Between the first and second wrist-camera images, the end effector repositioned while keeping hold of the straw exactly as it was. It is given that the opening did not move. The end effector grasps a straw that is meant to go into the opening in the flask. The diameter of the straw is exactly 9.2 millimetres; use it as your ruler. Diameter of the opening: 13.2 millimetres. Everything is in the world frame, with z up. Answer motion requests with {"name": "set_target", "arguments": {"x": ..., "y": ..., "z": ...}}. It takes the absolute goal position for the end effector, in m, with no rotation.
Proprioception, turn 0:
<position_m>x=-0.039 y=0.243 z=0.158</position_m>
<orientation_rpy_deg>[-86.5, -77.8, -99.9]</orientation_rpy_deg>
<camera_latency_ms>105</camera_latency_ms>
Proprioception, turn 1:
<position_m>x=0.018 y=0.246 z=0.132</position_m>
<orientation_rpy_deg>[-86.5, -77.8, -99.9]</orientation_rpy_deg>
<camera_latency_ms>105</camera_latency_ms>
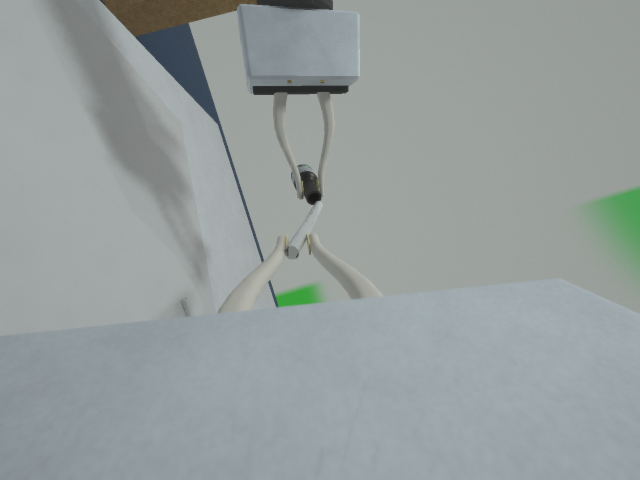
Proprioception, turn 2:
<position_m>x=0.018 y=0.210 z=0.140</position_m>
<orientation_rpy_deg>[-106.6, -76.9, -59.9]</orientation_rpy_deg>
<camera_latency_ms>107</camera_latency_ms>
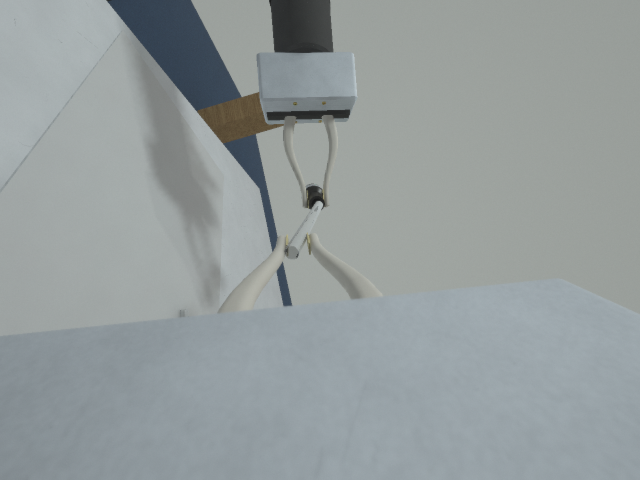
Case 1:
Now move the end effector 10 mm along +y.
{"name": "set_target", "arguments": {"x": 0.018, "y": 0.220, "z": 0.140}}
